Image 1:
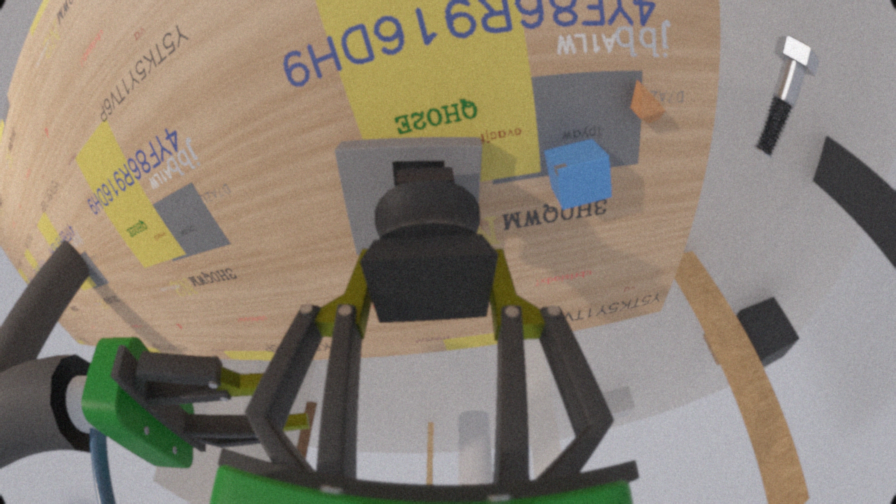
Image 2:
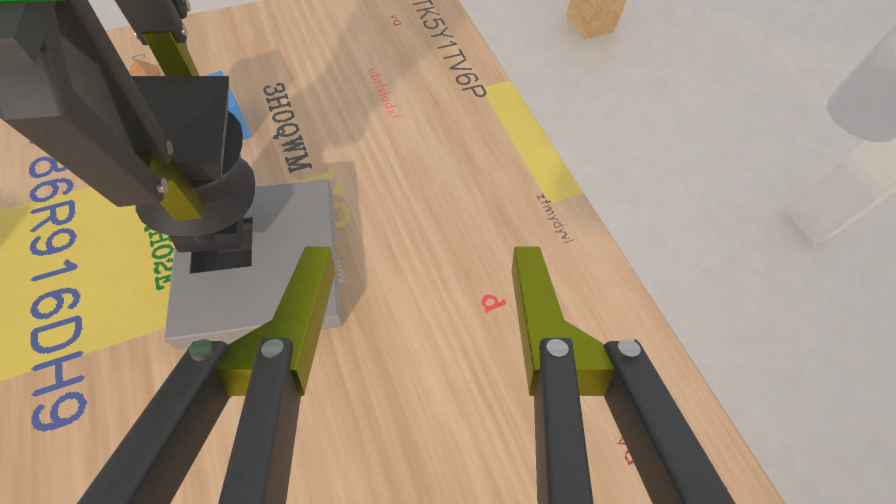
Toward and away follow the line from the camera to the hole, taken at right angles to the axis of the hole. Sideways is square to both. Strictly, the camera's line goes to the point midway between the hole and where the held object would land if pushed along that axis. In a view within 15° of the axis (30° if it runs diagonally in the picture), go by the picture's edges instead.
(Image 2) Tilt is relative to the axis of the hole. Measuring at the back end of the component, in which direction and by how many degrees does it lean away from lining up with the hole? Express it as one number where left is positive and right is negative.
-7°
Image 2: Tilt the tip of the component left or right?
Right
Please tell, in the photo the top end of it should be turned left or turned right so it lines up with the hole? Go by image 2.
left
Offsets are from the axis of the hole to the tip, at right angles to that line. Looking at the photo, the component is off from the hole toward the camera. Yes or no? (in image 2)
No
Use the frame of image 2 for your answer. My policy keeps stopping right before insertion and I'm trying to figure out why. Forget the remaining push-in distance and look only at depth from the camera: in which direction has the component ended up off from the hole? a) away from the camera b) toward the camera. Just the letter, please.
a
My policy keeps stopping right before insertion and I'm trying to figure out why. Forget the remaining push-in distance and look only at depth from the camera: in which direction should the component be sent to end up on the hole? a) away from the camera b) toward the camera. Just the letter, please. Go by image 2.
b
